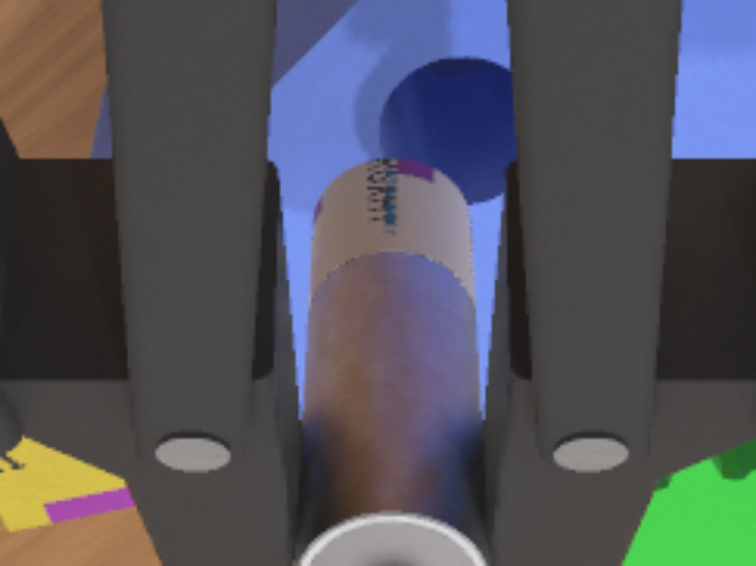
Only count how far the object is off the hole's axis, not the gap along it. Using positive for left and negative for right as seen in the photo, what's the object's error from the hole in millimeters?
+7 mm
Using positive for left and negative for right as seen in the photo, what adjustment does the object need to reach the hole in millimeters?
-7 mm
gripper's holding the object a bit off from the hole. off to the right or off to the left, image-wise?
to the left
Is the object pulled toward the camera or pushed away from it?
pushed
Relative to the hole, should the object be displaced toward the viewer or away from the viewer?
Toward the viewer
